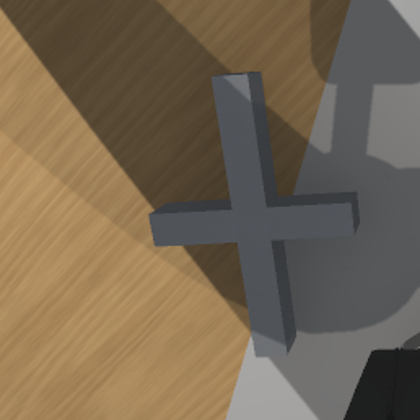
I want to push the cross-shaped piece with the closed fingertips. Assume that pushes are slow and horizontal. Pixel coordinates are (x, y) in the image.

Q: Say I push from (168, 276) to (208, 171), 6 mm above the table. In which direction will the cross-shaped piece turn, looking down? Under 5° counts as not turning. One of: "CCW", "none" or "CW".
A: CW
